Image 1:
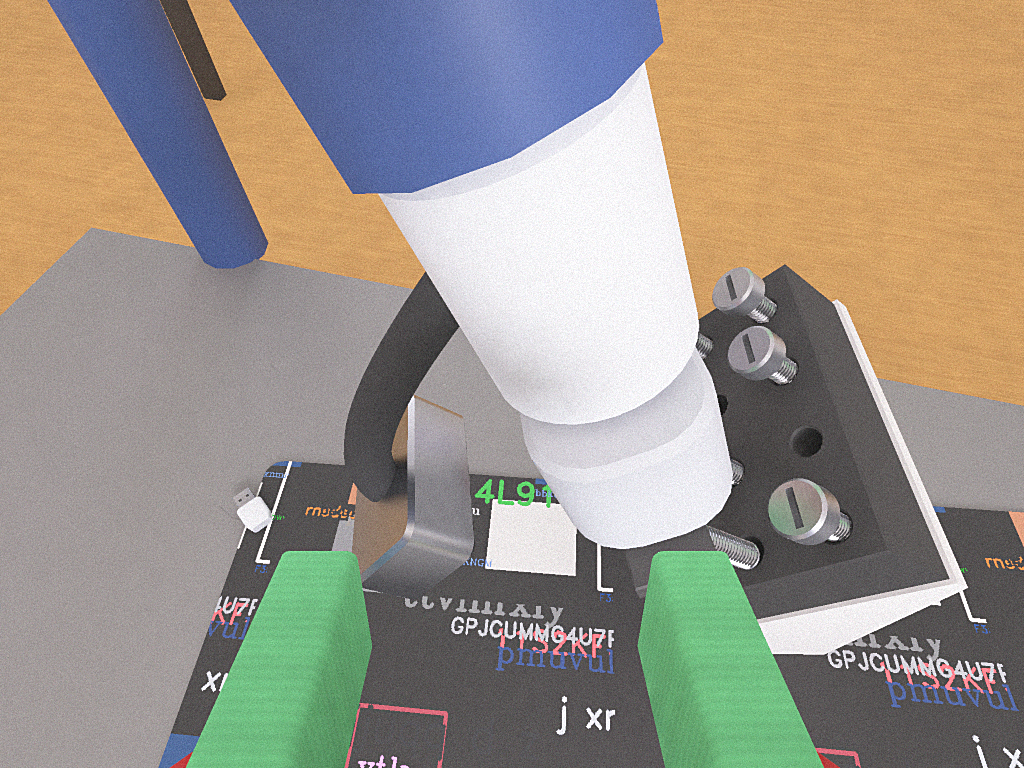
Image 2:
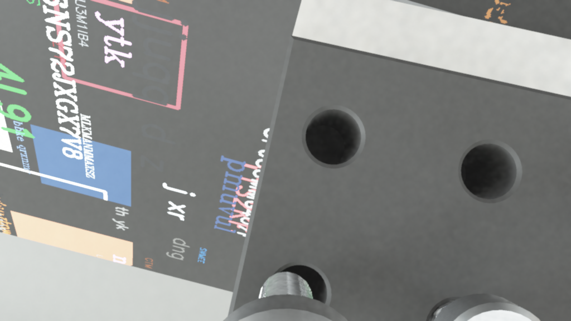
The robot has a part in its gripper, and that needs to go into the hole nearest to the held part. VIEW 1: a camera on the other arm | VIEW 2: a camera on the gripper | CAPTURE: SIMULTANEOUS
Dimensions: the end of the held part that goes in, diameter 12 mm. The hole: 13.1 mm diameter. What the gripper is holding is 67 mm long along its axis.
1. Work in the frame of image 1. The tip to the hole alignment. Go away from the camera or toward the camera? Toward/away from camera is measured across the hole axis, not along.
Away

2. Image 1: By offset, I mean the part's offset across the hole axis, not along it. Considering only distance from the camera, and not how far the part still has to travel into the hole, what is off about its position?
It is too close to the camera

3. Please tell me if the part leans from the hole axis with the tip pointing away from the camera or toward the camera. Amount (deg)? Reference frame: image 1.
0 deg

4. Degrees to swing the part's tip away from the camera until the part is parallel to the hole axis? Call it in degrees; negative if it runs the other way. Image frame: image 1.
0
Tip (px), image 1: (747, 555)
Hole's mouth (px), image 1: (748, 550)
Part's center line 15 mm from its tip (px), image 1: (726, 547)
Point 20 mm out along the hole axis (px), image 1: (719, 540)
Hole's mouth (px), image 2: (299, 293)
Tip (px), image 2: (285, 297)
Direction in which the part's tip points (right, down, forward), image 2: [0.00, 0.04, 1.00]
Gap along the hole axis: 3.1 mm
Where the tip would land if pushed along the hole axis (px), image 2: (285, 294)
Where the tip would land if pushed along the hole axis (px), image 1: (751, 557)
